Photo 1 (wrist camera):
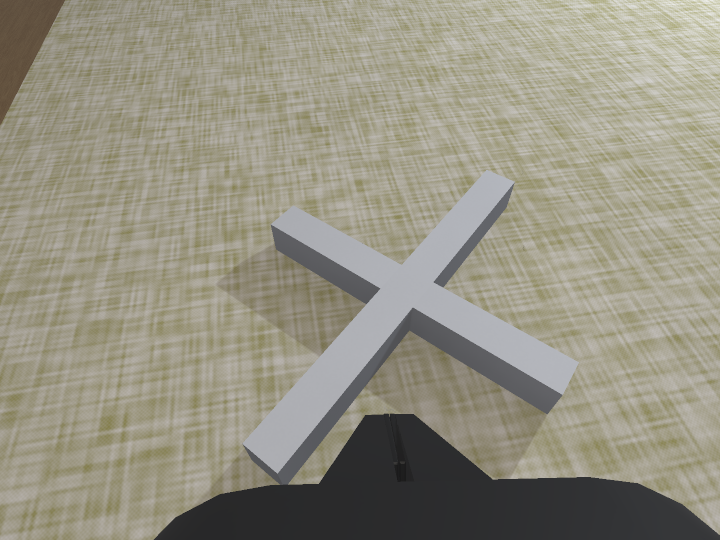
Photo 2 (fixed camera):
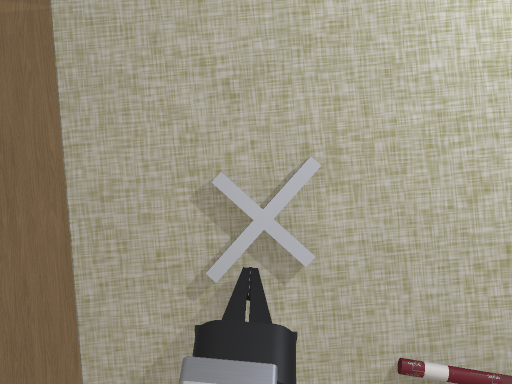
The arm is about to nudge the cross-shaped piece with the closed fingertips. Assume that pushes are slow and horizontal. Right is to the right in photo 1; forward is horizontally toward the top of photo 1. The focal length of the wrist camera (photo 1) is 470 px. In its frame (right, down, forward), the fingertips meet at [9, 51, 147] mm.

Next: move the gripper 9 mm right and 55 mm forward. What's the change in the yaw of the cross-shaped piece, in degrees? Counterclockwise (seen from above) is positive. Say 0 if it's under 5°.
0
